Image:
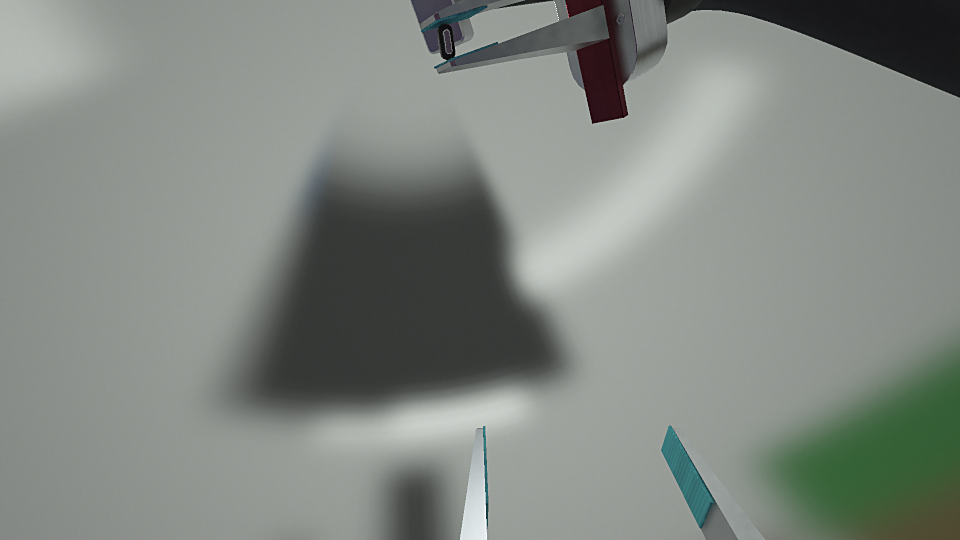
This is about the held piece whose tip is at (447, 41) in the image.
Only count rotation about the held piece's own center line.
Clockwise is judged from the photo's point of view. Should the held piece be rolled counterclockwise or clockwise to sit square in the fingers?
Counterclockwise

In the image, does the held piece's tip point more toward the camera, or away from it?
Toward

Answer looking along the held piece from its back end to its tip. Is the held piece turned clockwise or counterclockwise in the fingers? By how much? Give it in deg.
Counterclockwise, 12°

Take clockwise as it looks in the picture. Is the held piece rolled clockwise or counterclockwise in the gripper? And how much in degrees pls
Clockwise, 12°

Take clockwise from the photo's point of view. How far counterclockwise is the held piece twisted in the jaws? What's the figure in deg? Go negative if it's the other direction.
-12
